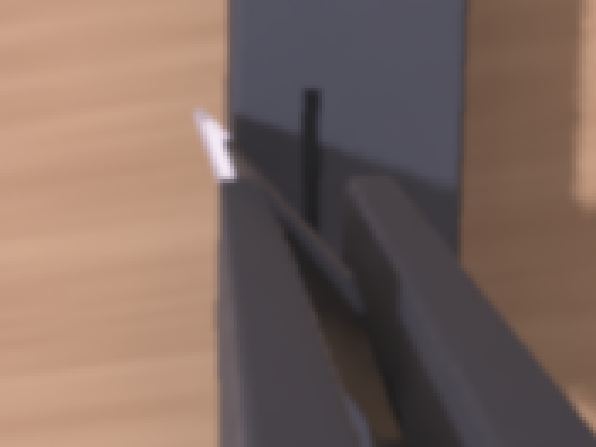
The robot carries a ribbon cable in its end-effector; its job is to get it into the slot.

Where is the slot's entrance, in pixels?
[311, 187]
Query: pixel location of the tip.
[227, 193]
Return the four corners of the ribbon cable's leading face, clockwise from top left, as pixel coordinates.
[193, 110], [201, 107], [260, 273], [251, 276]
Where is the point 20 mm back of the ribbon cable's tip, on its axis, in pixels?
[287, 264]
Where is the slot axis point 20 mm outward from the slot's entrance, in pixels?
[331, 238]
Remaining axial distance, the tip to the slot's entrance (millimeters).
Can't tell exactly from nearly end-on: roughly 0 to 18 mm. A side view would settle it.
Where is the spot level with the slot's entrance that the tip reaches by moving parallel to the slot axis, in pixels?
[226, 188]
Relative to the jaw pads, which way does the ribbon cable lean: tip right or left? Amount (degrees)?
10° left
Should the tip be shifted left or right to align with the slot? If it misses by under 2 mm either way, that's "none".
right
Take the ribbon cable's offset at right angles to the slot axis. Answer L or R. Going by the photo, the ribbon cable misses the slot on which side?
L
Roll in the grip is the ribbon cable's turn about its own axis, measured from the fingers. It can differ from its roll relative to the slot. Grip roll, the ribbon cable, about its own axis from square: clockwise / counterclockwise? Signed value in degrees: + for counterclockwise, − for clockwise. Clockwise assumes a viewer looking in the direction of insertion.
20
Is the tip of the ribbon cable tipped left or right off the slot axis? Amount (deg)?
13° left
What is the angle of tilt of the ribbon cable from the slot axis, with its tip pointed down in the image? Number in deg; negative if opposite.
-5
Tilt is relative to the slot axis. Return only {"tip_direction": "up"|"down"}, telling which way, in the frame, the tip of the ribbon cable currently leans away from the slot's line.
{"tip_direction": "up"}
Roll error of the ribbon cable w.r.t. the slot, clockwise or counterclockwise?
counterclockwise
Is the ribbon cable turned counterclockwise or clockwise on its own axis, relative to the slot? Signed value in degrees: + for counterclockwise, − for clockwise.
21
